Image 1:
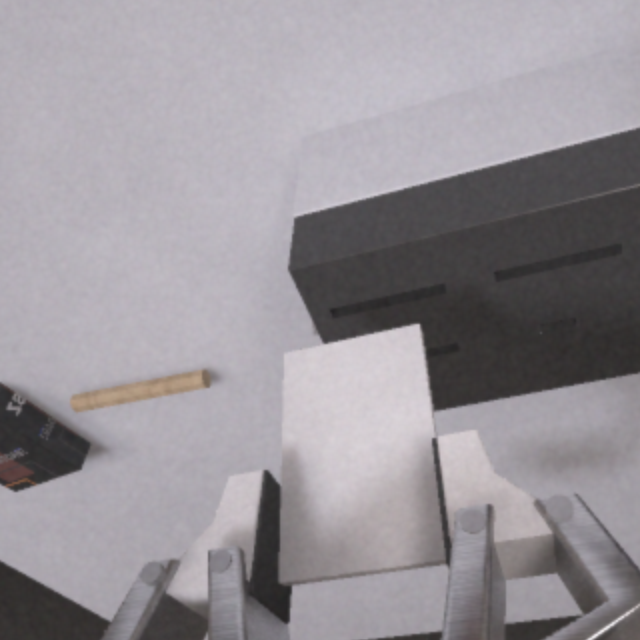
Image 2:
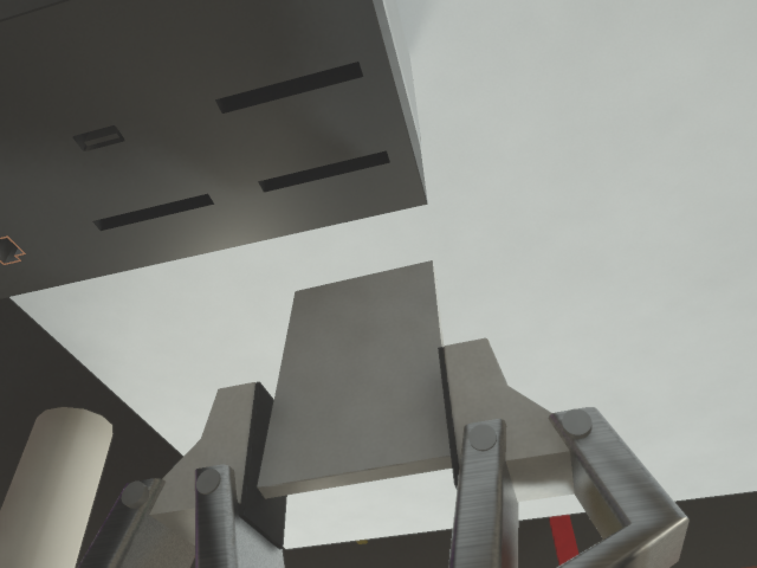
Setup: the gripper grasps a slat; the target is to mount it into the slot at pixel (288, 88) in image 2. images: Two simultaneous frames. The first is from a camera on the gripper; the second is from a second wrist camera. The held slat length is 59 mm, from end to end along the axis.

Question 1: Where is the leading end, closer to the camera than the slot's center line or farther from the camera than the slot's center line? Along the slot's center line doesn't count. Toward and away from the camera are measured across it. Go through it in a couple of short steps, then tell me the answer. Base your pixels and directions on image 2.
Image 2: leading end at (364, 281), slot at (288, 88)
Image 1: leading end at (352, 342), slot at (406, 357)
Let g be the gap along the axis, d the offset away from image 2's camera, and s the offset to the right in image 2
s ≈ 21.1 mm
In image 2 it looks 43.4 mm out along the axis: 0.51 g + 0.85 d - 0.11 s = 43.4
In image 1 it looks -5.4 mm out along the axis: 0.72 g - 0.68 d - 0.14 s = -5.4
Solving: g = 30.3 mm, d = 35.6 mm
=> Farther
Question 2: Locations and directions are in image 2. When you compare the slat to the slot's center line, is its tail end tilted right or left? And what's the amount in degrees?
Left, 3°
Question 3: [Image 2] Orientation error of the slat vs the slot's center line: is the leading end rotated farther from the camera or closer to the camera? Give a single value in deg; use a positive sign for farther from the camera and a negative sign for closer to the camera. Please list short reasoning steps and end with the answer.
If it were straight, the slat would be seen about 48° from end-on
It's seen about 37° from end-on
Its tail end leans 48 - 37 = 11° closer to the camera, so its leading end points farther from the camera
=> 11
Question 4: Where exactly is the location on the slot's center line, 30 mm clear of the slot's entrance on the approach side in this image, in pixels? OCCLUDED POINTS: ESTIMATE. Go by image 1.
(412, 426)
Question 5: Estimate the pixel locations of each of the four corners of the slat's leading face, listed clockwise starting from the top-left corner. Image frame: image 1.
(284, 352), (419, 322), (422, 331), (289, 360)
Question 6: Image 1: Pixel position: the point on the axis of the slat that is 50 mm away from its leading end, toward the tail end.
(363, 532)
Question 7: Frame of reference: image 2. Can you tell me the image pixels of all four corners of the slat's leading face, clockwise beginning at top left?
(295, 290), (432, 259), (435, 271), (300, 301)
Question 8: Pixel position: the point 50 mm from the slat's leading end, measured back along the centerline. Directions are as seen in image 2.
(357, 439)
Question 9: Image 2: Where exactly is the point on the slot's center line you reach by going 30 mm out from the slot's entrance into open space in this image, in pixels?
(278, 162)
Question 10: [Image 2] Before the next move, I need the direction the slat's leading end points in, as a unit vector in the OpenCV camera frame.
[0.01, -0.60, 0.80]
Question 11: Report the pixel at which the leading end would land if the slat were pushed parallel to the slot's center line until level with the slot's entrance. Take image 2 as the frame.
(362, 204)
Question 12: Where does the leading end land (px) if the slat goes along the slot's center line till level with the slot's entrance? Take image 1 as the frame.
(352, 271)
